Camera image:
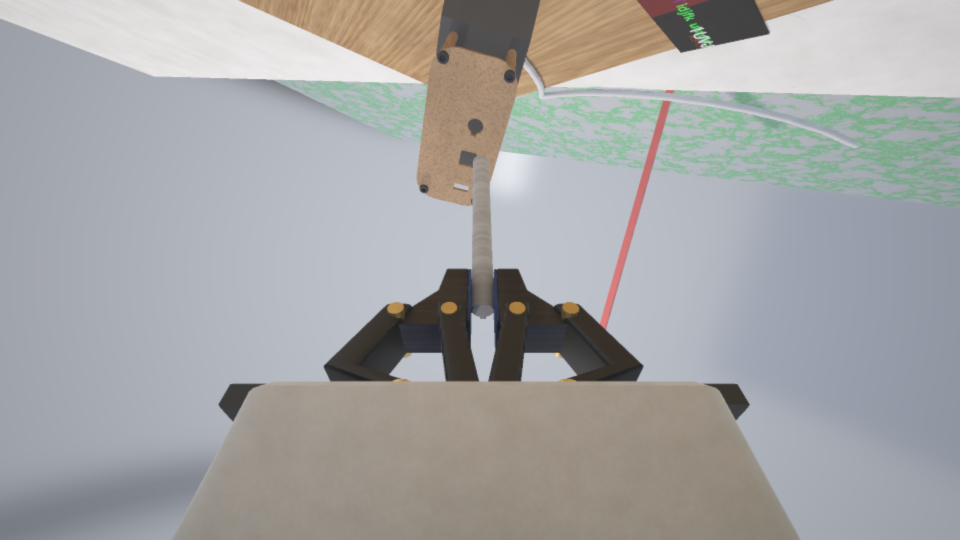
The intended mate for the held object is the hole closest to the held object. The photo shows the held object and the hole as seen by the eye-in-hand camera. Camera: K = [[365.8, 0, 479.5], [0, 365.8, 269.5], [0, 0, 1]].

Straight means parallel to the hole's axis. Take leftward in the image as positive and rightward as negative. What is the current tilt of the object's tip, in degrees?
5.9°

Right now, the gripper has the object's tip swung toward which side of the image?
Left

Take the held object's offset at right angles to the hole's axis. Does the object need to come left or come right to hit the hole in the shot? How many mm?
Left, 6.0 mm

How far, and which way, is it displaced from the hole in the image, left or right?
6.0 mm right

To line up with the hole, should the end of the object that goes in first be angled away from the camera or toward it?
away

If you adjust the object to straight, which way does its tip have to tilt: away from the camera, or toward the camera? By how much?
Away from the camera, 2.8 degrees

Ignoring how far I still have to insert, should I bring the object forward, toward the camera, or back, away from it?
I should bring it forward.

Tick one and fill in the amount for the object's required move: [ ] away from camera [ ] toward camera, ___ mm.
Toward camera, 1.2 mm

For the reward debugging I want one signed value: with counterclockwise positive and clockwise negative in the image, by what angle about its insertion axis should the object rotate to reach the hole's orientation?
-13.4°

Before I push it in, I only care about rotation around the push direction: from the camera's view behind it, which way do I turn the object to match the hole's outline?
Clockwise
